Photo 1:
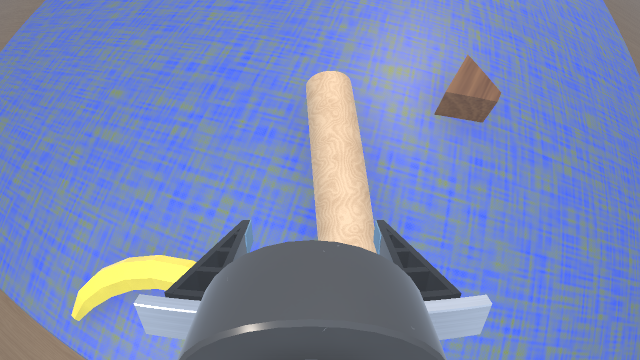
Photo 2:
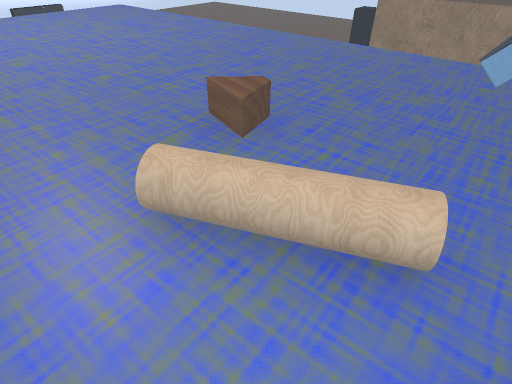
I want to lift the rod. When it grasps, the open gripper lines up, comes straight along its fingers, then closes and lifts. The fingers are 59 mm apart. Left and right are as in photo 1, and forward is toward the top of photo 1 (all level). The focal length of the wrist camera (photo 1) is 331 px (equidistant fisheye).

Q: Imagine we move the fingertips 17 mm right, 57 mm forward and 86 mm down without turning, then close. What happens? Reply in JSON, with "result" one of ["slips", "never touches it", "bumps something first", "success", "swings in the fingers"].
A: {"result": "success"}

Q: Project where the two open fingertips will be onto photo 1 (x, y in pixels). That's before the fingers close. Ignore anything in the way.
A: (298, 191) and (372, 191)

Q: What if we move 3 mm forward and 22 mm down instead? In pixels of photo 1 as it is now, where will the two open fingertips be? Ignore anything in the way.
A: (259, 235) and (366, 235)

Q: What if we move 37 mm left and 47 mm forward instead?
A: (194, 147) and (299, 146)

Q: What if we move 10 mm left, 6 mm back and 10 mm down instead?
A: (236, 247) and (351, 248)

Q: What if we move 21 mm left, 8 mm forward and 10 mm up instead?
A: (207, 207) and (332, 208)

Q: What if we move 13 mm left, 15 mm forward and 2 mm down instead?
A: (230, 203) and (346, 203)

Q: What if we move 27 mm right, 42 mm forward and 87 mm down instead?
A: (311, 209) and (386, 209)

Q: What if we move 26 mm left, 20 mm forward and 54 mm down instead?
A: (230, 222) and (319, 223)

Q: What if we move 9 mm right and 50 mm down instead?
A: (280, 252) and (374, 252)
